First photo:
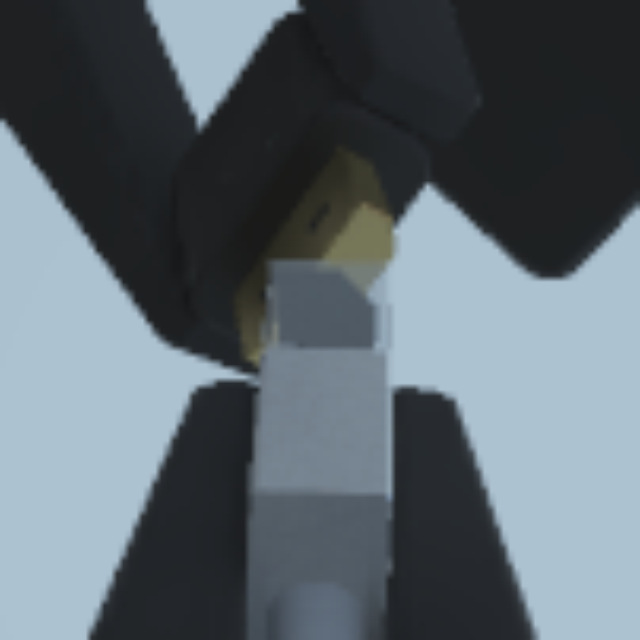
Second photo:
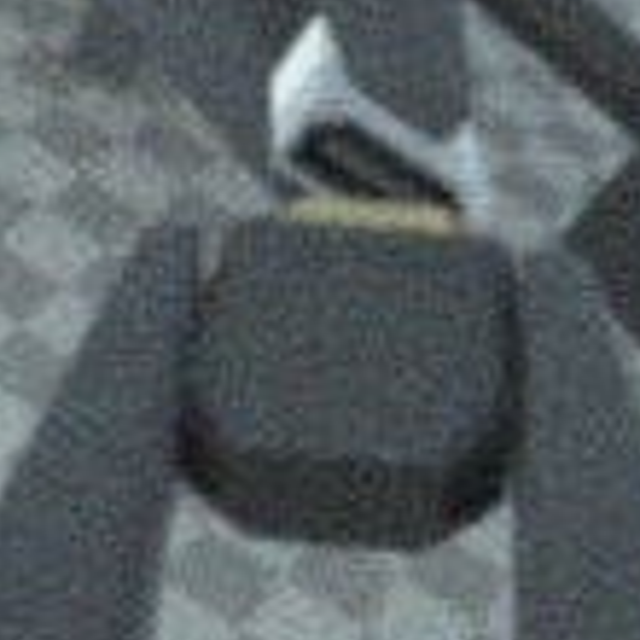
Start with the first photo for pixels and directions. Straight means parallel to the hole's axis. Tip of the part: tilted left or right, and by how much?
Right by 10°
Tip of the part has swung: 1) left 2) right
2
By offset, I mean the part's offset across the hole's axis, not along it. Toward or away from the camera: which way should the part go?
Toward the camera
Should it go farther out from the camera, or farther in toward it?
Farther in toward the camera, 1.6 mm.
